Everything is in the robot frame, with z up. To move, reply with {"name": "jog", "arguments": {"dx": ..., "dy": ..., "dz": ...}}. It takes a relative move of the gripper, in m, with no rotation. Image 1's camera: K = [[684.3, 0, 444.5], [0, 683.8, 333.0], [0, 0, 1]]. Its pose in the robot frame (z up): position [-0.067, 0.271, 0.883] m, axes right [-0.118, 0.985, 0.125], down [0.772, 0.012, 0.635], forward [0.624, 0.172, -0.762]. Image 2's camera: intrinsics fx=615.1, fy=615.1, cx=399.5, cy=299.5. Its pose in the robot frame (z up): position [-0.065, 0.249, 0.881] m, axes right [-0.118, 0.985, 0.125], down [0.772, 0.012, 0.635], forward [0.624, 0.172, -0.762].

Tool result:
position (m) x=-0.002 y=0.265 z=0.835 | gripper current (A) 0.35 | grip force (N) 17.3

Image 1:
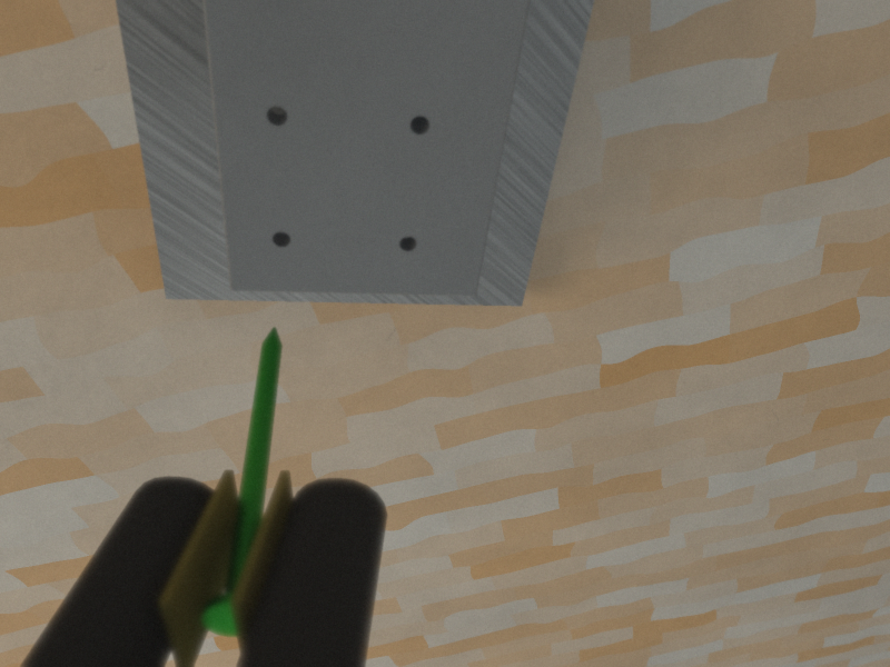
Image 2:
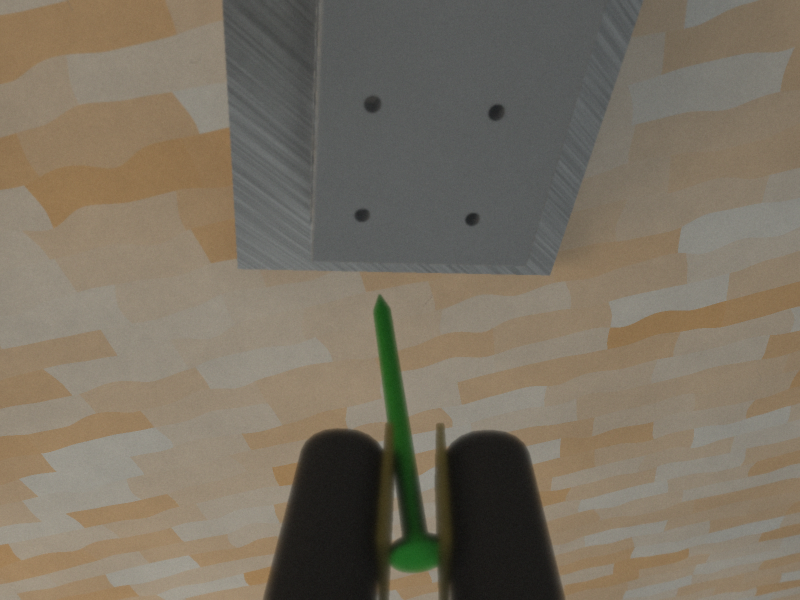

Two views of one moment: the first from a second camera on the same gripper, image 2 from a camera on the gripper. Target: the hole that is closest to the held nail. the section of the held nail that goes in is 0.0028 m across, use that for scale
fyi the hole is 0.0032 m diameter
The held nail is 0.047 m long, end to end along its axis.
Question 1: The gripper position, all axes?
x=-0.002 y=0.265 z=0.835
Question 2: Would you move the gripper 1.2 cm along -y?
{"name": "jog", "arguments": {"dx": 0.000, "dy": -0.012, "dz": 0.000}}
